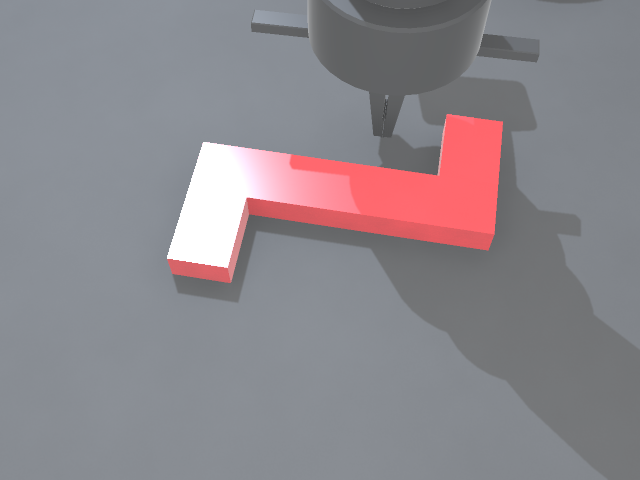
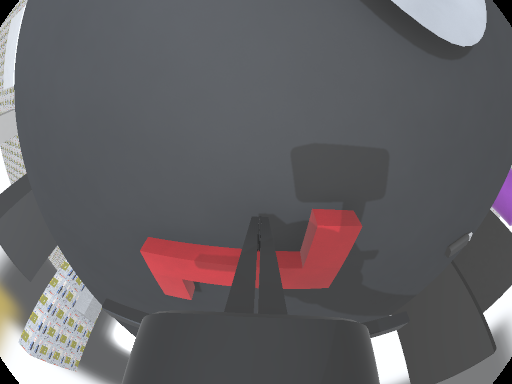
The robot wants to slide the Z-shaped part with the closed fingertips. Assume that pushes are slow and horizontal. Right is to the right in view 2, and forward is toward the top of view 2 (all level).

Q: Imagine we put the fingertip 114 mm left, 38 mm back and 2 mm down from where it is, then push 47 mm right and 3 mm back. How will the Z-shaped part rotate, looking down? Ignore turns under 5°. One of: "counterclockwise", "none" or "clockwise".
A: none
